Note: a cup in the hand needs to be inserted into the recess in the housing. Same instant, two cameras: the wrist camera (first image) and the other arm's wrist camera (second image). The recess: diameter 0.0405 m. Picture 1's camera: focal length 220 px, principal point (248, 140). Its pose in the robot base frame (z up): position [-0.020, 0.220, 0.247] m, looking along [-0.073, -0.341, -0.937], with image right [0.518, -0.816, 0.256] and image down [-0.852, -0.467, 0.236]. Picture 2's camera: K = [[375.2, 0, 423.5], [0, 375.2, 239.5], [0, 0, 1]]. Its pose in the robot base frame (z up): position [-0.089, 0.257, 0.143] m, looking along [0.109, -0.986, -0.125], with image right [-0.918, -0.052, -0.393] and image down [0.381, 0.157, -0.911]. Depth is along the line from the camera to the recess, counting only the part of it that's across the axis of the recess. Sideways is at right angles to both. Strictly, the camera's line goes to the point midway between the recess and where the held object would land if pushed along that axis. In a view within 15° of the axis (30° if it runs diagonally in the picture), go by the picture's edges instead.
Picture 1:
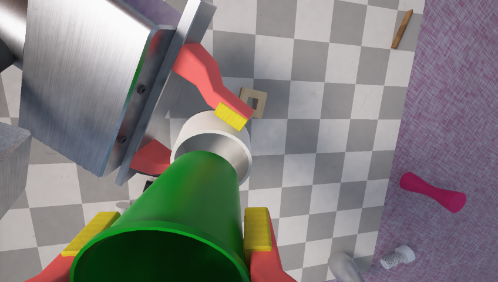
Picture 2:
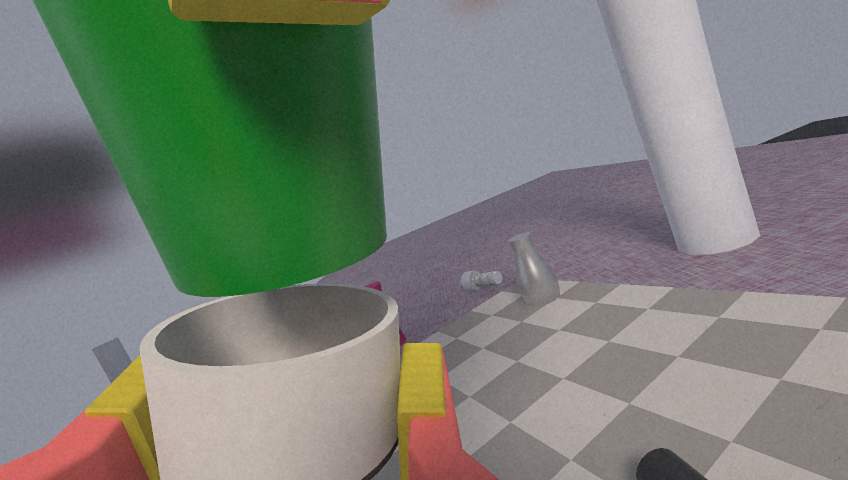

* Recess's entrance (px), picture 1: (211, 164)
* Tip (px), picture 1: (203, 182)
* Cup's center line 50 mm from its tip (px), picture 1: (169, 278)
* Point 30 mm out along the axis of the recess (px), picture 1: (205, 207)
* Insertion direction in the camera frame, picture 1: [-0.05, -0.53, 0.85]
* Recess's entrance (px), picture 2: (282, 314)
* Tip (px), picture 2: (289, 252)
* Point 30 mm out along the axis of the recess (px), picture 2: (267, 155)
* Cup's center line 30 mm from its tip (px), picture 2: (243, 75)
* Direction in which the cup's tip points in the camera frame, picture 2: [0.14, 0.95, 0.29]
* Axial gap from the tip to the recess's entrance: 12.6 mm
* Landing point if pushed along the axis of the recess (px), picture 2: (295, 318)
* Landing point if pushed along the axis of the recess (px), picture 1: (205, 167)
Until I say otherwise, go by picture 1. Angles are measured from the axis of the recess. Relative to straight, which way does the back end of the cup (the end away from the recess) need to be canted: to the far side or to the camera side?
Far side
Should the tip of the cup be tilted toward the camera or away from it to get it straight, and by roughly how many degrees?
Toward the camera, 8°
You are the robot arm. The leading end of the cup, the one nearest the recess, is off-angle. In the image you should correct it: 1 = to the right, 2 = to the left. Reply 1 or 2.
2
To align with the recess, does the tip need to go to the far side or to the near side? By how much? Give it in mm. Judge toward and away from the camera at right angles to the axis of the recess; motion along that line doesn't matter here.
Near side, 2.2 mm
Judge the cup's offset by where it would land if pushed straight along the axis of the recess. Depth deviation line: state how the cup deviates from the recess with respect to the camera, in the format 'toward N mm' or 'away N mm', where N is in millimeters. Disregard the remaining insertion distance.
away 2.2 mm
